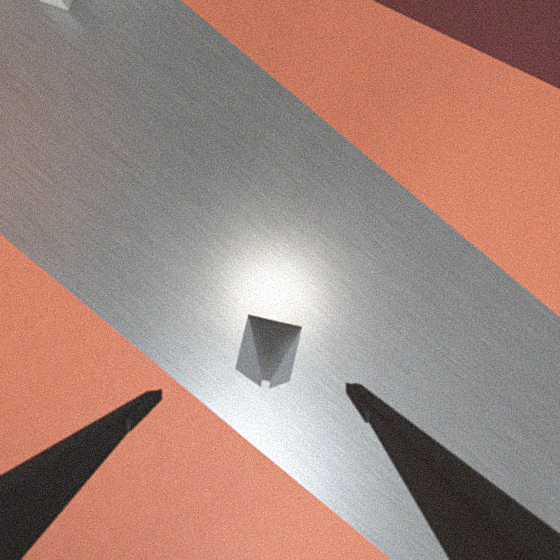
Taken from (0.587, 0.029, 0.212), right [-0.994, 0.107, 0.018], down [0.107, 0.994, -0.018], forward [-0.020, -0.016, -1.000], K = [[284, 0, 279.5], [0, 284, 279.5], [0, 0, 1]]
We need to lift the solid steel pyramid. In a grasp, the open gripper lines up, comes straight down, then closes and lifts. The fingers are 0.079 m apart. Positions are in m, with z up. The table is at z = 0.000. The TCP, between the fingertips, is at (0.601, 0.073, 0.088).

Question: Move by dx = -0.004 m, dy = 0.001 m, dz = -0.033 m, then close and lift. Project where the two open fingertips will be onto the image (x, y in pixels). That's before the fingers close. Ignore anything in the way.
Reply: (194, 372) and (338, 367)

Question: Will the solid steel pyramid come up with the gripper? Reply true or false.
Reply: true
